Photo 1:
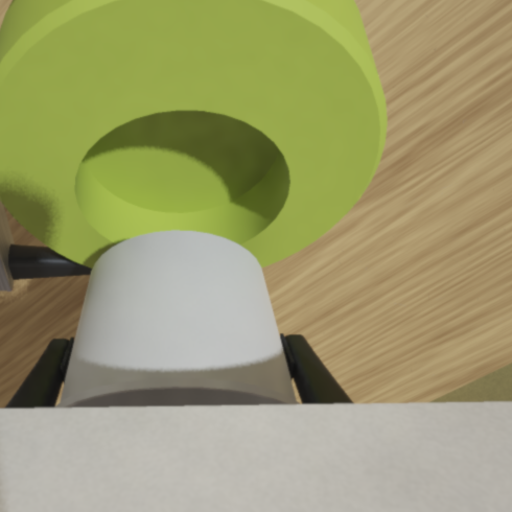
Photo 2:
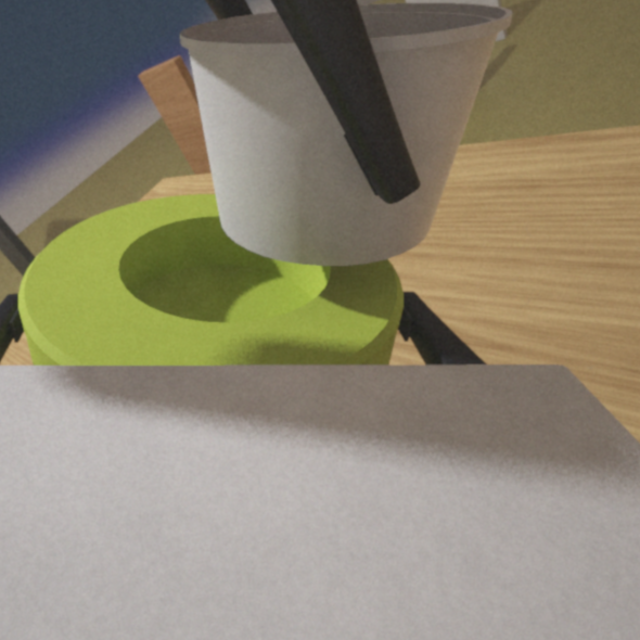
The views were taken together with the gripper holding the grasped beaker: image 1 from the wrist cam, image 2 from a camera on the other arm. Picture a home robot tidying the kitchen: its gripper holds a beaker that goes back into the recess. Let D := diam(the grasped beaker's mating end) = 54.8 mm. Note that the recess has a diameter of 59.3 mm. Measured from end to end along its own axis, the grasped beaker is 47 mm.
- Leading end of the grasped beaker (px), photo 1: (176, 286)
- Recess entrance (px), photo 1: (181, 199)
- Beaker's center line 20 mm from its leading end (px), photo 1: (177, 342)
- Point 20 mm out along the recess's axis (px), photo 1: (183, 259)
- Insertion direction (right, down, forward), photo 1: [-0.01, -0.90, 0.43]
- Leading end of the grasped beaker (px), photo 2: (320, 213)
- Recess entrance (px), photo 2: (223, 259)
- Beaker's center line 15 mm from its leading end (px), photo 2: (324, 160)
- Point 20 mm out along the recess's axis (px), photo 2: (223, 193)
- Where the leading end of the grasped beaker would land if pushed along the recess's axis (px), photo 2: (315, 255)
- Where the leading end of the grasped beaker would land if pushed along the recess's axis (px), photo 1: (175, 252)
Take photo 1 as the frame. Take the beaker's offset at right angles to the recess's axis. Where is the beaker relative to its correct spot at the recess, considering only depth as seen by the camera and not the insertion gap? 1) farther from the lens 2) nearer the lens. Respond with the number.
1
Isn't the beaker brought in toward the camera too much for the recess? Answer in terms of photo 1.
No
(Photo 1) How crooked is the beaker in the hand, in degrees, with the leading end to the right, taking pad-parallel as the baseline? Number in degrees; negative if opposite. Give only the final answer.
0
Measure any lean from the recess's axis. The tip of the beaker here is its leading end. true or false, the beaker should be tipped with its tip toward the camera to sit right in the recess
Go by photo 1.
true
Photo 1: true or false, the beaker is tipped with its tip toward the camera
false
